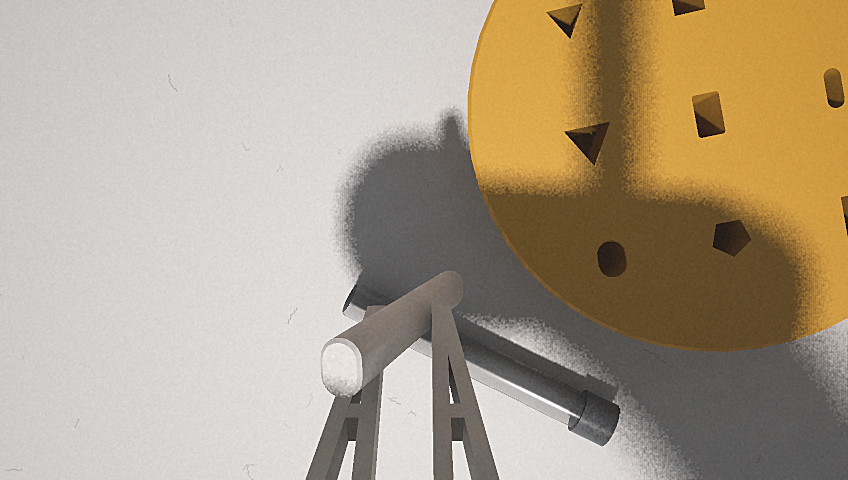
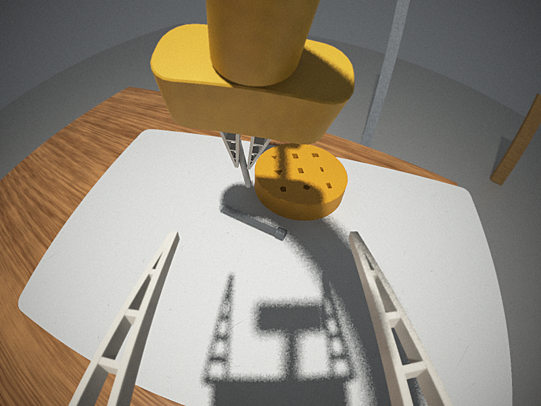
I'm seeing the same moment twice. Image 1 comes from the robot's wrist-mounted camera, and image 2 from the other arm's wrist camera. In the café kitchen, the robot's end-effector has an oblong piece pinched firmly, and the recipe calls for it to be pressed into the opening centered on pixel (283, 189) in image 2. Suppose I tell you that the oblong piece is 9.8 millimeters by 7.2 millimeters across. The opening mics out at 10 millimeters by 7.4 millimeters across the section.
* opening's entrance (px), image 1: (612, 259)
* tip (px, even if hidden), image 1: (450, 287)
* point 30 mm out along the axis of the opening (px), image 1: (636, 272)
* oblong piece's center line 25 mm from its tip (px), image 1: (423, 307)
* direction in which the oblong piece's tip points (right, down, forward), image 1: [0.29, -0.10, 0.95]
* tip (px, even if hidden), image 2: (248, 185)
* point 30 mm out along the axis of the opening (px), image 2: (285, 171)
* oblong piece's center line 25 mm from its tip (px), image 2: (245, 170)
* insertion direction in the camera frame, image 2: [-0.05, 0.67, 0.74]
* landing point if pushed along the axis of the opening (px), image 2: (248, 190)
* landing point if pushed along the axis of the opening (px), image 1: (453, 282)
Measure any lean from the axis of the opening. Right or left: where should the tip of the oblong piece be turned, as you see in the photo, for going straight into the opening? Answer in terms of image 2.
left
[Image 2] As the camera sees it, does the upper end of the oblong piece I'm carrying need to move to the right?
Yes
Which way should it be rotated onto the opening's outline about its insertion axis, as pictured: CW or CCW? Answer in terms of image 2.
CCW
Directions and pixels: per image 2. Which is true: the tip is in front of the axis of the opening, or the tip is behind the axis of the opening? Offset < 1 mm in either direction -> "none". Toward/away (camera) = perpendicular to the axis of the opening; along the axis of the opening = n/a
in front
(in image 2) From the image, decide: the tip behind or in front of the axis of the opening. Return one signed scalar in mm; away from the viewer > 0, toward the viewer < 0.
-6.7
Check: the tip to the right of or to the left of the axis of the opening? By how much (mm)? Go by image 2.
left, 43.8 mm
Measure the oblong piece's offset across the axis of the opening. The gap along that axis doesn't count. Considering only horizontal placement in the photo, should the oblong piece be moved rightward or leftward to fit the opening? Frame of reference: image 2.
It should be moved rightward.
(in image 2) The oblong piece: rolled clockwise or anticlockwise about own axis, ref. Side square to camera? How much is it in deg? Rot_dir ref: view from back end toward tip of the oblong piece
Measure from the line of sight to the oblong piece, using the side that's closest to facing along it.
Hard to tell from this view: somewhere between 51.0 deg clockwise and 8.0 deg clockwise. I'd look again from closer, or from another side.
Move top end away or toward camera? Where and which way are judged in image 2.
away
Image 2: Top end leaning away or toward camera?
toward
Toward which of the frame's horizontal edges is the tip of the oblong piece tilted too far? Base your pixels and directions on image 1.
Toward the top edge
